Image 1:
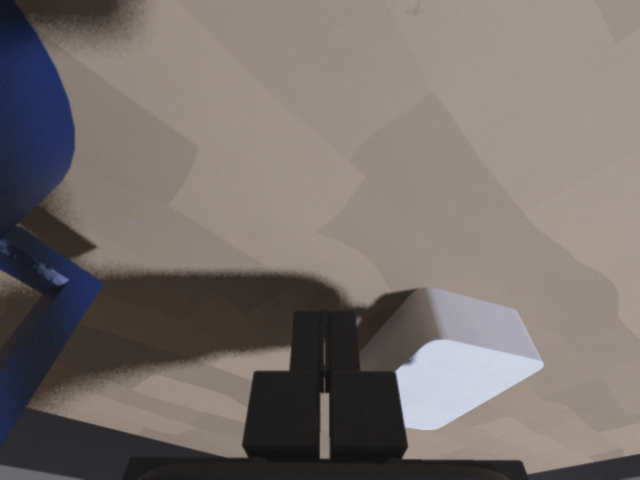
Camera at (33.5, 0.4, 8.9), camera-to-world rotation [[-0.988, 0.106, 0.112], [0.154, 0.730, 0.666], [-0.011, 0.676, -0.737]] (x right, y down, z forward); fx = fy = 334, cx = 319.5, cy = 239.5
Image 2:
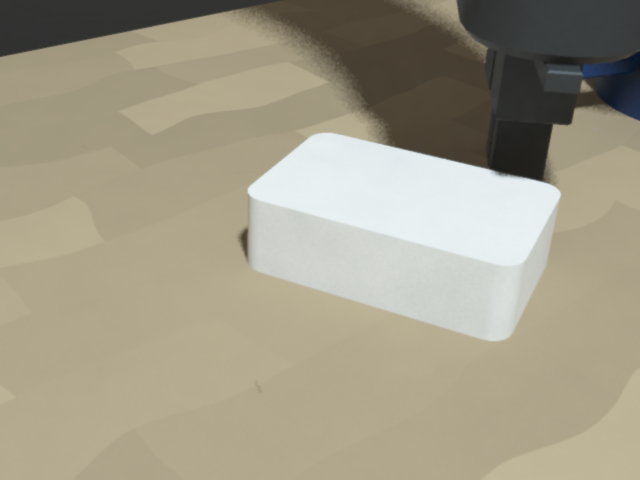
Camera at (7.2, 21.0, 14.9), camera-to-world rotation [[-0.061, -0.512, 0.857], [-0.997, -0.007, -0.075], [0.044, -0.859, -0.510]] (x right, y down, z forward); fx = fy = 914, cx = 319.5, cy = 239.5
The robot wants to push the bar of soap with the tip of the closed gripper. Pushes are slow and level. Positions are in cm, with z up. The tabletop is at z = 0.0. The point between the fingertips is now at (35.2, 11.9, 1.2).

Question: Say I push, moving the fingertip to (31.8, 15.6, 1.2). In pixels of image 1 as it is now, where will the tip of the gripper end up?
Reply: (408, 360)

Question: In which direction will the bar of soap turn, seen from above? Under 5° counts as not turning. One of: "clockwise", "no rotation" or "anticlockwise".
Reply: no rotation
